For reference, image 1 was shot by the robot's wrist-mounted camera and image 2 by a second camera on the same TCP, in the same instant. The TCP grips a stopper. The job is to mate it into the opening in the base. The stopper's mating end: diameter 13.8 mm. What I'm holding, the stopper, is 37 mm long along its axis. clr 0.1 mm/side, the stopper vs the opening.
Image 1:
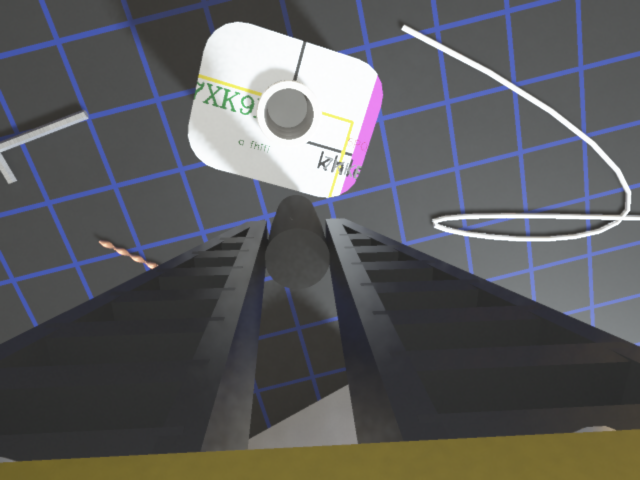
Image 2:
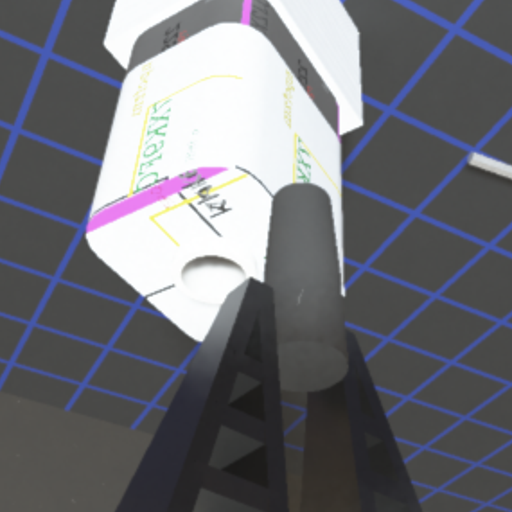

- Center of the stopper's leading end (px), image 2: (301, 204)
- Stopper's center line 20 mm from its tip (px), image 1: (296, 234)
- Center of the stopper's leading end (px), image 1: (296, 213)
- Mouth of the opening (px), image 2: (213, 277)
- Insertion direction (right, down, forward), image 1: [-0.08, -0.32, 0.94]
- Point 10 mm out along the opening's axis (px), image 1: (289, 117)
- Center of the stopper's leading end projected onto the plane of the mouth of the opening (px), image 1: (296, 213)
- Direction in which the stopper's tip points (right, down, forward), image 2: [0.00, -0.76, 0.65]
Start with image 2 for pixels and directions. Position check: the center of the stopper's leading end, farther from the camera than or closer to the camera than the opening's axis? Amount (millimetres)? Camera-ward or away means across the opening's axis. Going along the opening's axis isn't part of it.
24 mm closer
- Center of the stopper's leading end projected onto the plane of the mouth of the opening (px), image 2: (301, 203)
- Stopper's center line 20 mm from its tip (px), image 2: (302, 284)
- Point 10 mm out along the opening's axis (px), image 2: (209, 314)
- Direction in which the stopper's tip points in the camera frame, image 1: [-0.06, -0.33, 0.94]
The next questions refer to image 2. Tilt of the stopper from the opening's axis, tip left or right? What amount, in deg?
1.2° left
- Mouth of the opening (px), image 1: (288, 114)
